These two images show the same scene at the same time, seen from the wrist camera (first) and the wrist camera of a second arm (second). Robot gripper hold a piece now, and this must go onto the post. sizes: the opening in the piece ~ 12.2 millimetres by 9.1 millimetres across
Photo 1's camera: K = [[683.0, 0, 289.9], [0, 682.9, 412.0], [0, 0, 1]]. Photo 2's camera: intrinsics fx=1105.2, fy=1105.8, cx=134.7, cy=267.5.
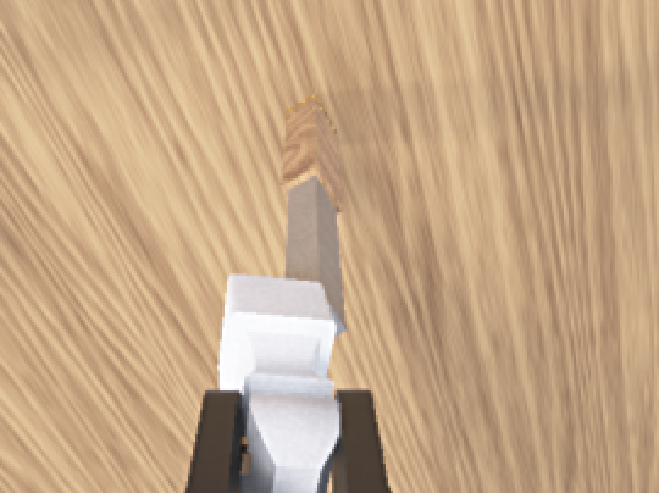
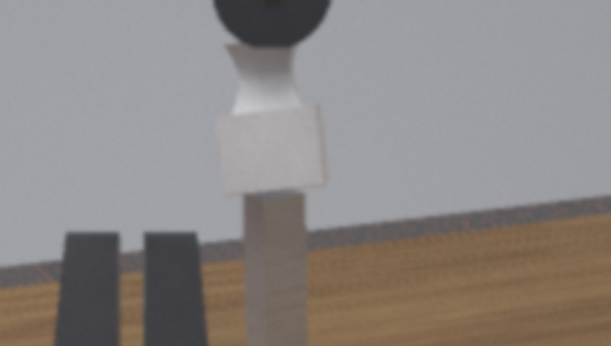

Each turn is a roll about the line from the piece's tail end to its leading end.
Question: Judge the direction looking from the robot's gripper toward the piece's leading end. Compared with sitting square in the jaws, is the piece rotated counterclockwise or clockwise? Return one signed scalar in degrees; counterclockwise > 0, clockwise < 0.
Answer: -8
